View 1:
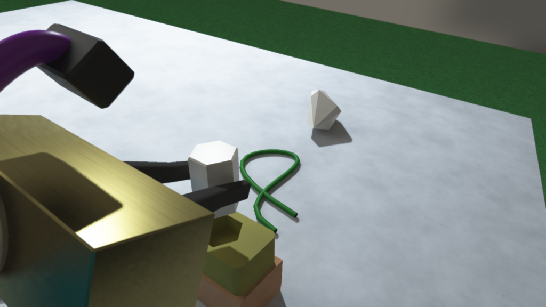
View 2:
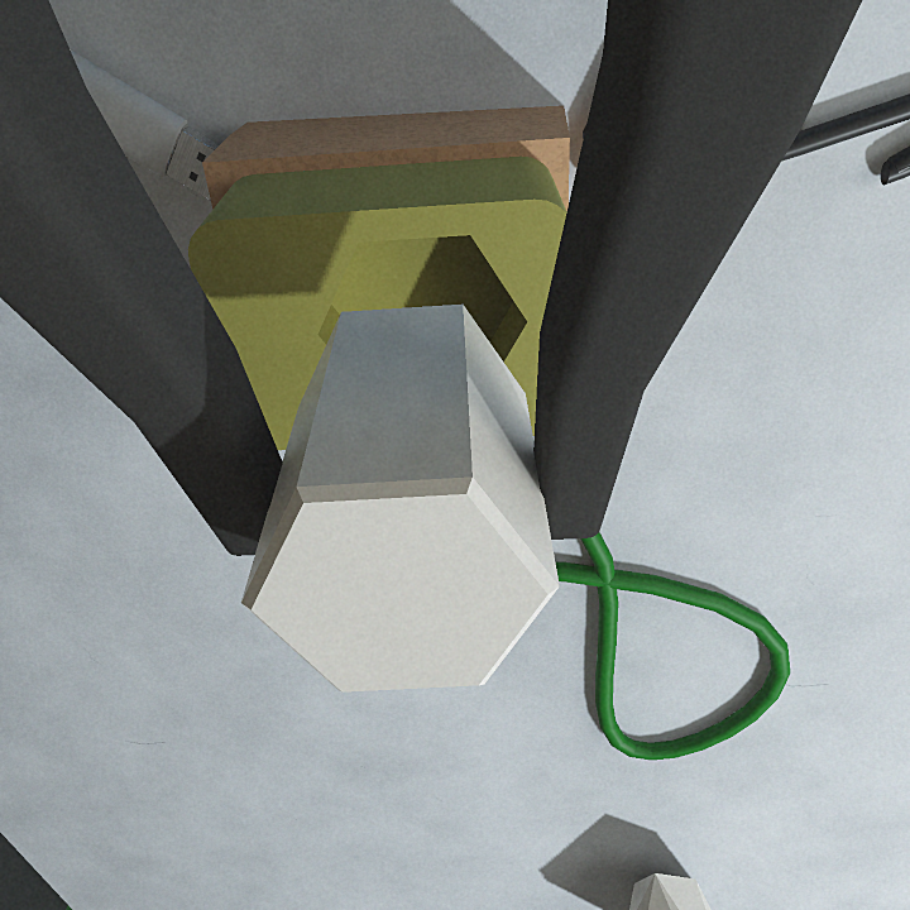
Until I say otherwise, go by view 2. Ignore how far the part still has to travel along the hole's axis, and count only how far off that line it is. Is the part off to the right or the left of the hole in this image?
The left
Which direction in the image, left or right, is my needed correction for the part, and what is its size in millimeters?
Right, 1.1 mm
